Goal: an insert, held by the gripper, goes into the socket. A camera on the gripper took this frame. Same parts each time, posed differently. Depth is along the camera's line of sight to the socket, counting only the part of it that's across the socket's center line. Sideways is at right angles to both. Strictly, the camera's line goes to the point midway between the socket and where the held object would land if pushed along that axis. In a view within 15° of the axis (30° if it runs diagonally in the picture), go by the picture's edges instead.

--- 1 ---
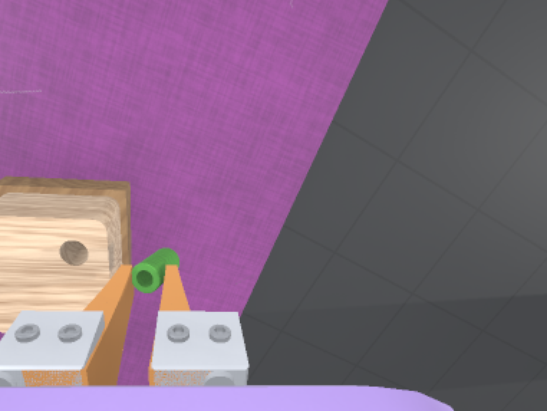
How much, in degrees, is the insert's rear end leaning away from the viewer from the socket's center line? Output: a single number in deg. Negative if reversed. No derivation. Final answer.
-2

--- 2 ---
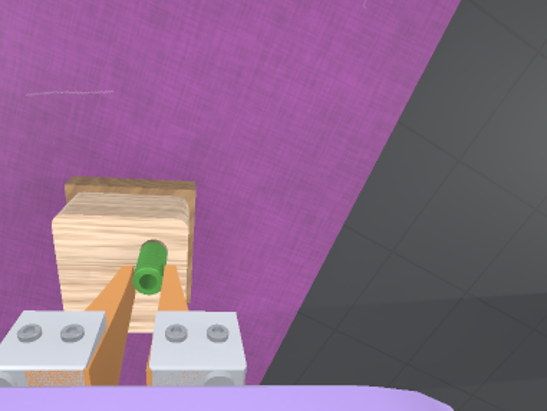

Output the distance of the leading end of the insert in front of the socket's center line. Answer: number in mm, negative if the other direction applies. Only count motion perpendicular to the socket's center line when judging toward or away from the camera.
0.0

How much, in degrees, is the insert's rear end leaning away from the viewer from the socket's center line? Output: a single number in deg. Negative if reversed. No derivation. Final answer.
0

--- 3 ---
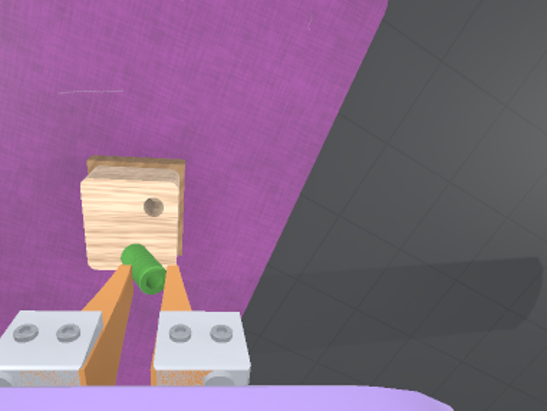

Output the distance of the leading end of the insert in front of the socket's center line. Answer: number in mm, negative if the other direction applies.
1.1

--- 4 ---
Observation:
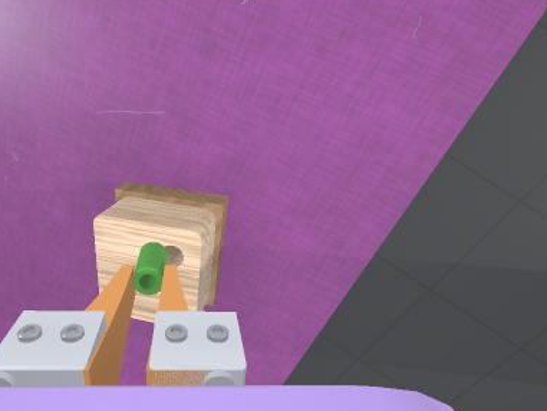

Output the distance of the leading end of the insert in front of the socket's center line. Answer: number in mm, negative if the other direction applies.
7.9

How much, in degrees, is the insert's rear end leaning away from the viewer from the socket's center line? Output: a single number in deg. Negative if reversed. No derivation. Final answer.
-10

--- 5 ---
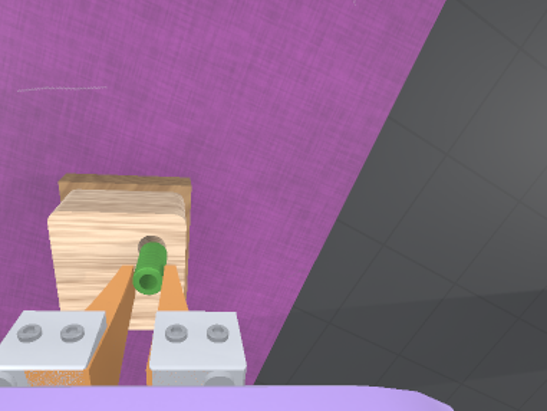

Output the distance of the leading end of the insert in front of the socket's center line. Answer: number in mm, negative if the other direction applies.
-1.4

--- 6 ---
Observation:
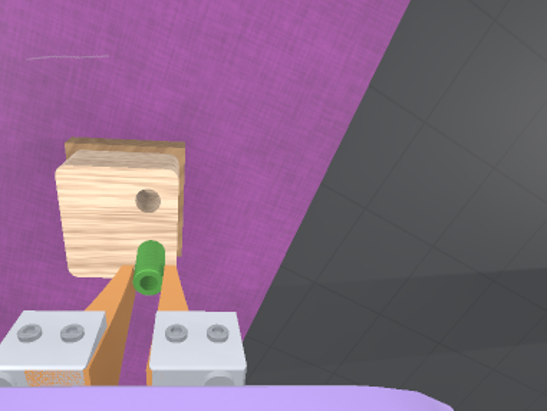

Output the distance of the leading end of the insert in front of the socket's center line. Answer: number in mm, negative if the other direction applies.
-9.4

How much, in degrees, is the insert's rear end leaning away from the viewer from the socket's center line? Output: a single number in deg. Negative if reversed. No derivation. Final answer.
2

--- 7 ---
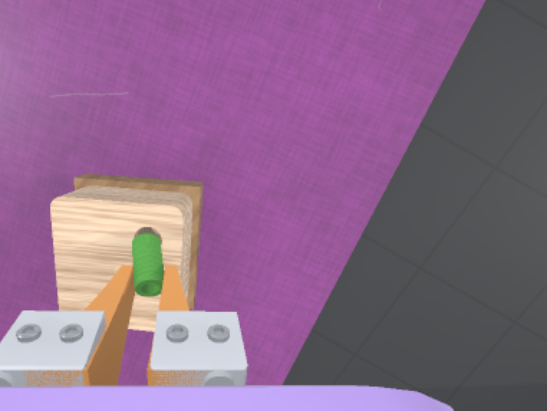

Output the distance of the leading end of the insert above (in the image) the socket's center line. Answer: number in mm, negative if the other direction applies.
0.0

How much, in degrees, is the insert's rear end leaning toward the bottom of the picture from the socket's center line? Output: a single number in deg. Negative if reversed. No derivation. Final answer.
30

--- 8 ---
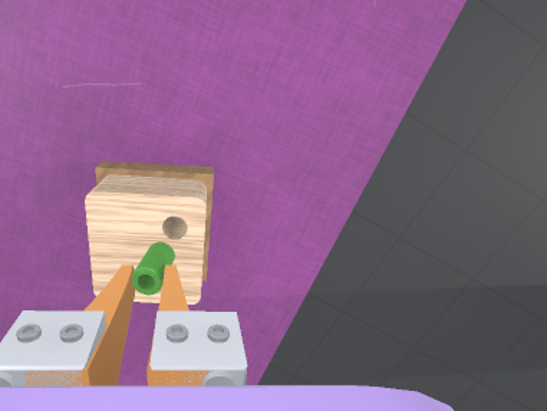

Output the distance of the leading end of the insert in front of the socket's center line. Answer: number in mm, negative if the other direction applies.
-3.2

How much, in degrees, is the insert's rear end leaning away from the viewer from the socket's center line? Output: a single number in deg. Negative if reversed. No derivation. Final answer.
2
